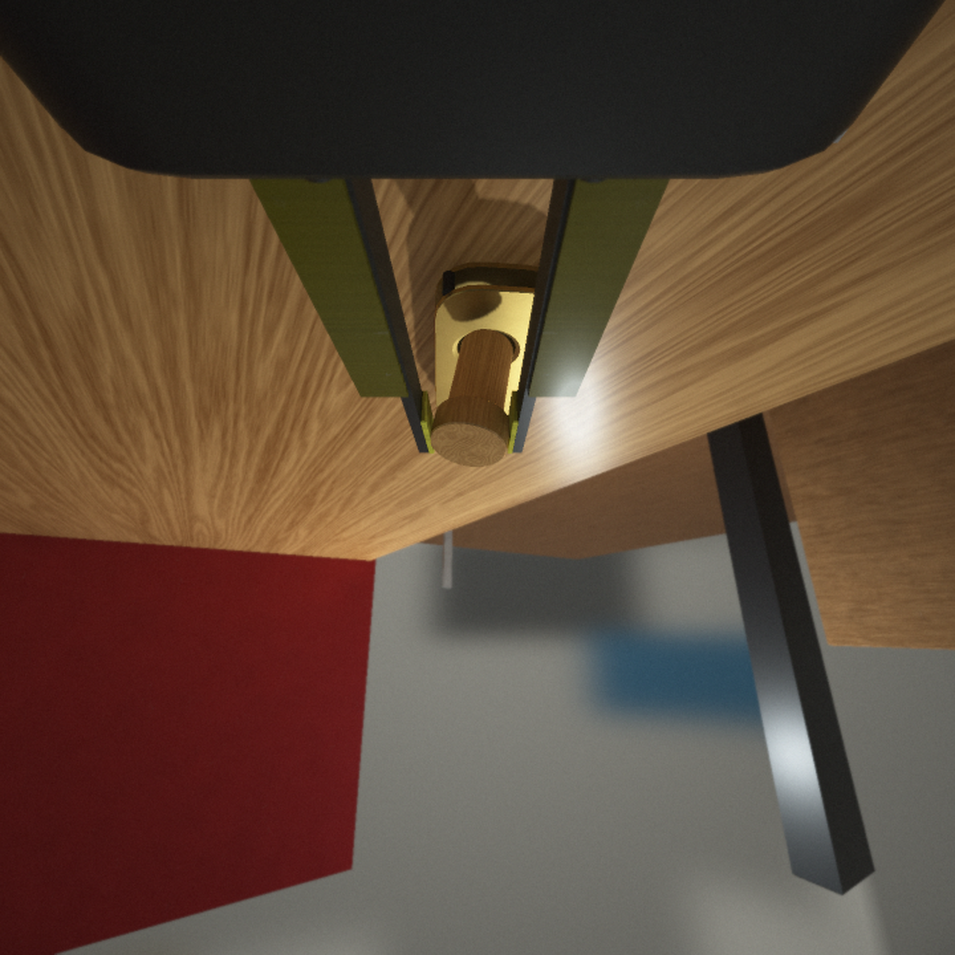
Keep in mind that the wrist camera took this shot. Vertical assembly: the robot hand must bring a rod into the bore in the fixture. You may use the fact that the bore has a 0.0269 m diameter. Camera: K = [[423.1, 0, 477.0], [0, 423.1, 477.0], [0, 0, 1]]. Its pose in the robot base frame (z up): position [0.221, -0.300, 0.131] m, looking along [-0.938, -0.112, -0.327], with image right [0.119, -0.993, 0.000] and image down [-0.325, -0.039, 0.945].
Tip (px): [487, 349]
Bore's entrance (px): [486, 351]
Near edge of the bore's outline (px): [486, 332]
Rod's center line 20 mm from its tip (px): [479, 385]
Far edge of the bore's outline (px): [486, 368]
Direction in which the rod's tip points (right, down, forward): [0.15, -0.86, 0.48]
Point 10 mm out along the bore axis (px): [486, 370]
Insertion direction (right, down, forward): [0.00, -0.94, 0.33]
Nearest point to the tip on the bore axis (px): [486, 366]
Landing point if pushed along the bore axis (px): [486, 334]
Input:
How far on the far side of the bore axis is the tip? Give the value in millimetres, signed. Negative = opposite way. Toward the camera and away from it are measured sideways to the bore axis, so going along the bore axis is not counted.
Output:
-12
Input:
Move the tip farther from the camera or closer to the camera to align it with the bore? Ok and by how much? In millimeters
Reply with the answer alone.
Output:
12 mm farther
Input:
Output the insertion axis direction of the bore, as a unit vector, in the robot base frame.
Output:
[0.00, 0.00, -1.00]
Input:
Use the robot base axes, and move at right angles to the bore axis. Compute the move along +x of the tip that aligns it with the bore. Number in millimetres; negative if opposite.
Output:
-12
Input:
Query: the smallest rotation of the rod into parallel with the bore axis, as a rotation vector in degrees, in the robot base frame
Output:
[10, -9, 0]
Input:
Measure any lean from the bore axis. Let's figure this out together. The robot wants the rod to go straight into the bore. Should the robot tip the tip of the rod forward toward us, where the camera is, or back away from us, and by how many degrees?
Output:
Forward toward us, 10 degrees.
